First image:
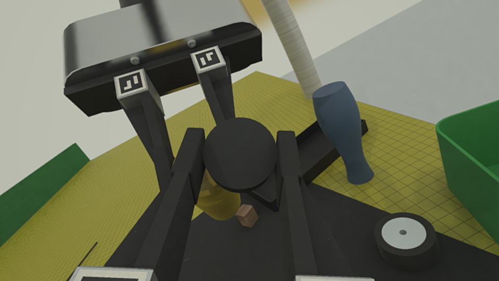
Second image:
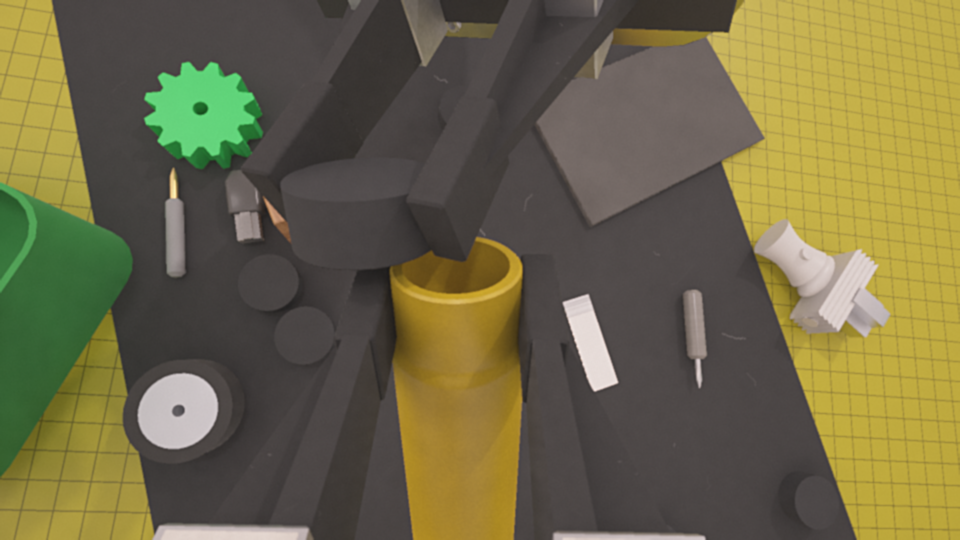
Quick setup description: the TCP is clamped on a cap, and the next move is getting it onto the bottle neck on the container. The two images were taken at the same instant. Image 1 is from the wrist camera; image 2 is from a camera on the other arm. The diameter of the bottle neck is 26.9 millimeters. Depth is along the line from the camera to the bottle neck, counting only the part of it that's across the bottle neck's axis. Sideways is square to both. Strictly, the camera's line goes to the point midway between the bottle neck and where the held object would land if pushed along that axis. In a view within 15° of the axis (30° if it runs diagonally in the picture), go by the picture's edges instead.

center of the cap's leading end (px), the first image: [240, 159]
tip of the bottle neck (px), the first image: [200, 167]
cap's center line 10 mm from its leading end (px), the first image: [240, 153]
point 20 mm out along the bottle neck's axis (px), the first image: [191, 153]
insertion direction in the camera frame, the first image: [0.00, 0.38, 0.93]
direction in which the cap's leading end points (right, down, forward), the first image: [-0.03, 0.31, 0.95]
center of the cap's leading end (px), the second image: [369, 238]
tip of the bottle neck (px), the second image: [456, 264]
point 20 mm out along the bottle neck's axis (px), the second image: [453, 170]
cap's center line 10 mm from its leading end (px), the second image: [364, 191]
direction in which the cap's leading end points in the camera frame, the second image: [0.00, 0.89, 0.45]
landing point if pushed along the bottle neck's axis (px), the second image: [371, 253]
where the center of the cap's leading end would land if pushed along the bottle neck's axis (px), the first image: [240, 161]

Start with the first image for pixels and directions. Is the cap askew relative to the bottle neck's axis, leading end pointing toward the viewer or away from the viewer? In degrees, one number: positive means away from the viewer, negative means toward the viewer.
+4

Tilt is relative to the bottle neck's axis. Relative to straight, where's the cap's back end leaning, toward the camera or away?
It's leaning toward the camera.
